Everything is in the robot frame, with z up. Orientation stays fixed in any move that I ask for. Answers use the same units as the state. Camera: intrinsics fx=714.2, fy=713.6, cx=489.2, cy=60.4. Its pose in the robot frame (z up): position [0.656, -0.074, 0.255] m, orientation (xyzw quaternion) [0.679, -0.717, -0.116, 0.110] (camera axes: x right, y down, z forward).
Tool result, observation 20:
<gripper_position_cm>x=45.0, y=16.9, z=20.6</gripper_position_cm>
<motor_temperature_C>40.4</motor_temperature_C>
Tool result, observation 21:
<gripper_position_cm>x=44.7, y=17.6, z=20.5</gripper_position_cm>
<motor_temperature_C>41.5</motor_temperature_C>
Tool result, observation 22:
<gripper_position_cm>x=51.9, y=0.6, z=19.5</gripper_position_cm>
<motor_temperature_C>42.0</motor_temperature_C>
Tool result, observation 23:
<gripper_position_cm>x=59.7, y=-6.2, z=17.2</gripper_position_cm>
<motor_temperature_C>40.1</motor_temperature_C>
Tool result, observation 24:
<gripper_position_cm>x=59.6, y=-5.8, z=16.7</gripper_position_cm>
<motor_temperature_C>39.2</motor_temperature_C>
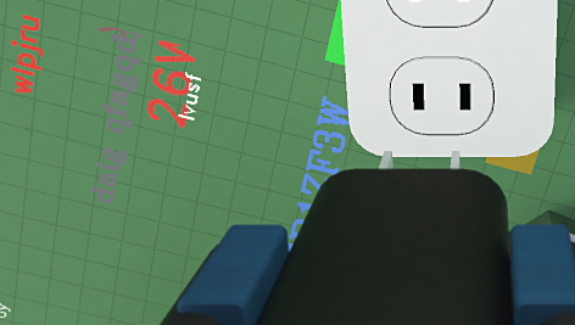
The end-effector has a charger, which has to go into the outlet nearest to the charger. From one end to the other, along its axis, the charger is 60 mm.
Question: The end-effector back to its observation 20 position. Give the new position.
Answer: x=45.0, y=16.9, z=20.6
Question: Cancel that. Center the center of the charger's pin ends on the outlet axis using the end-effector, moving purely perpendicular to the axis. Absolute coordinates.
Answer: x=58.7, y=-5.7, z=16.7
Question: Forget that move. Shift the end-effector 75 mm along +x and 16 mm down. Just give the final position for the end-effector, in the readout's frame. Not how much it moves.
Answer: x=67.1, y=-5.8, z=15.1
